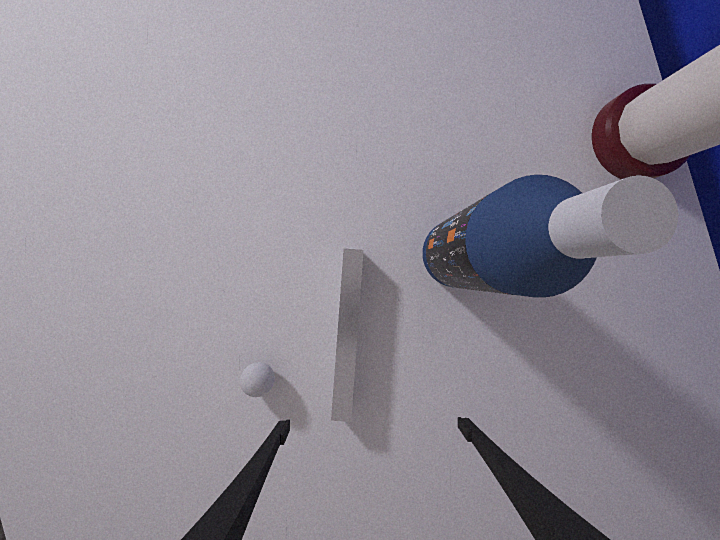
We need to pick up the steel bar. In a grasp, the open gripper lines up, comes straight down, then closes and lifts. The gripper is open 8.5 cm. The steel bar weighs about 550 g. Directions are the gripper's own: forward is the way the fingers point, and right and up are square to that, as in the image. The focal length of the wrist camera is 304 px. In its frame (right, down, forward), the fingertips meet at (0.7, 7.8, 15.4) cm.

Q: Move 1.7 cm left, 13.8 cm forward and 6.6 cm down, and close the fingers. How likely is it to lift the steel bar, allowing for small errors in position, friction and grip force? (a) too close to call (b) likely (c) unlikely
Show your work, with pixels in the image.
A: Open fingertips: (302, 423) and (391, 422)
Their height above the table: 0.7 cm
Way in: clear.
Between the pads: nothing. They close 0.7 cm to the side of it.
Answer: c
